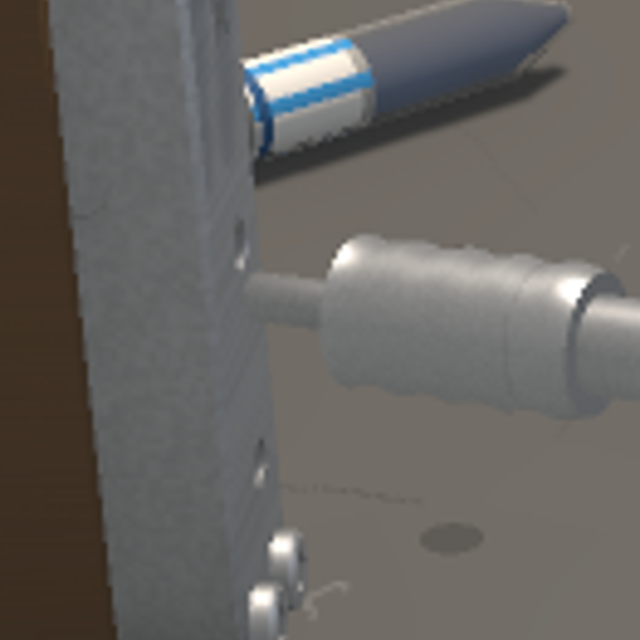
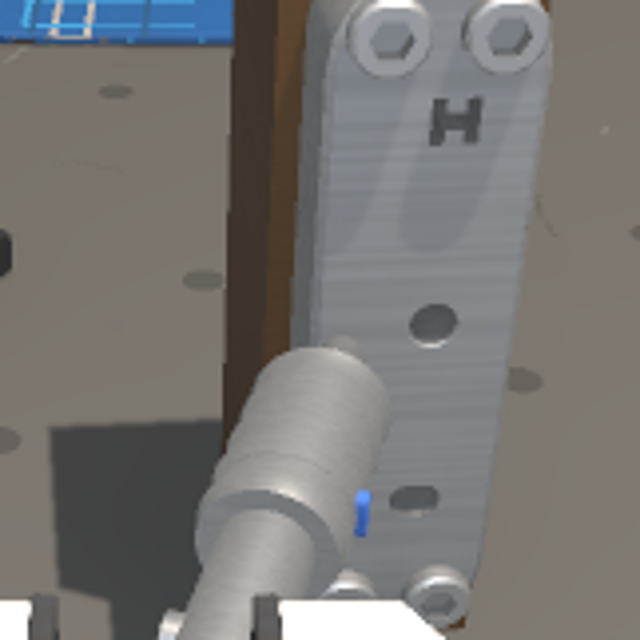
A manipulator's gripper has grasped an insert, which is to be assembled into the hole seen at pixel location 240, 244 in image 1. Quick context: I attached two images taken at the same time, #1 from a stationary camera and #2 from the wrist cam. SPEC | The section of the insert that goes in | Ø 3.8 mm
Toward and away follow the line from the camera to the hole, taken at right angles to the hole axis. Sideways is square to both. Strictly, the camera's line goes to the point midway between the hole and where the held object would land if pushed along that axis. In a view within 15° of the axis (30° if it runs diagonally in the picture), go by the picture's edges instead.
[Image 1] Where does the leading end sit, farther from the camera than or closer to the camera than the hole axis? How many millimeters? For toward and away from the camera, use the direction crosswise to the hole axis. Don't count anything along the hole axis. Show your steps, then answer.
Image 1: leading end at (254, 296), hole at (240, 244)
Image 2: leading end at (342, 353), hole at (433, 325)
Let g be the gap along the axis, d the offset away from image 1's camera, and s the offset downward in image 1
s ≈ 4.1 mm
In image 1 it looks 1.1 mm out along the axis: 0.98 g + 0.2 d = 1.1
In image 2 it looks -8.1 mm across the axis (right is positive): 0.68 d - 0.73 s = -8.1
Solving: g = 2.7 mm, d = -7.5 mm
=> Closer, 7.5 mm
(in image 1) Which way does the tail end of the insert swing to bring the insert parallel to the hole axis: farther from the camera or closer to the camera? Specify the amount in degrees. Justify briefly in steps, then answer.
If it were straight, the insert would be seen about 78° from end-on
It's seen about 59° from end-on
Its tail end leans 78 - 59 = 19° closer to the camera, so its leading end points farther from the camera
=> Farther, 19 deg
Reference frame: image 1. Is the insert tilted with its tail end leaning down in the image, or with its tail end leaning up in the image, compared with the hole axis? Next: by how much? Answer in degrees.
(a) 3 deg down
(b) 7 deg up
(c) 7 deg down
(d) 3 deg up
c
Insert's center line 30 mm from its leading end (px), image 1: (603, 345)
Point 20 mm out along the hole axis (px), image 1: (487, 242)
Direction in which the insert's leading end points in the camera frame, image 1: [-0.84, -0.10, 0.53]
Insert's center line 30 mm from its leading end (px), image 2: (264, 554)
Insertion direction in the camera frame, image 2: [-0.08, -0.58, 0.81]
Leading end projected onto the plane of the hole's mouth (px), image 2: (337, 337)
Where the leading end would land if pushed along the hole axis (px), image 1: (220, 296)
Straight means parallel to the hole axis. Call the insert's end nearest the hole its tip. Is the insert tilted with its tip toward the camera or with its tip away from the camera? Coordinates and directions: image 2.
It's tilted 9° with its tip away from the camera.
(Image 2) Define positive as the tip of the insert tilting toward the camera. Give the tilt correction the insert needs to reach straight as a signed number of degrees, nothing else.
9
